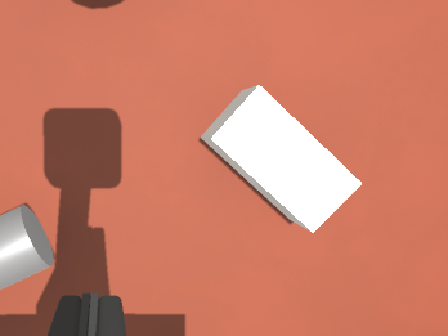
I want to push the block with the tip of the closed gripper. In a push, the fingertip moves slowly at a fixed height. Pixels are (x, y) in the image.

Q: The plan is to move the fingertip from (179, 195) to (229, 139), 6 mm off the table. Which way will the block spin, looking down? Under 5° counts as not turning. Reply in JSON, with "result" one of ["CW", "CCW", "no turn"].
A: {"result": "CW"}
